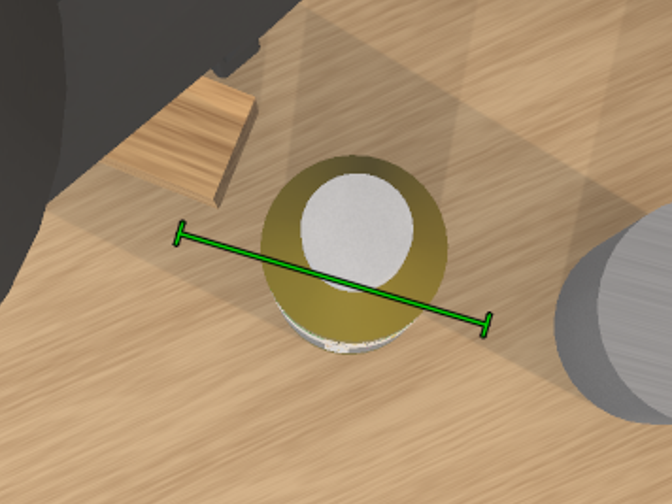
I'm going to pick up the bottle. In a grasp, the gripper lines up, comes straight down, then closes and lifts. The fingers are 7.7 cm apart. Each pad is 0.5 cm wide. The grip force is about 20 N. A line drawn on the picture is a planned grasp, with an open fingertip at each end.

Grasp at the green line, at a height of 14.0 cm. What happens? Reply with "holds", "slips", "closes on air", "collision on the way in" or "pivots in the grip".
closes on air
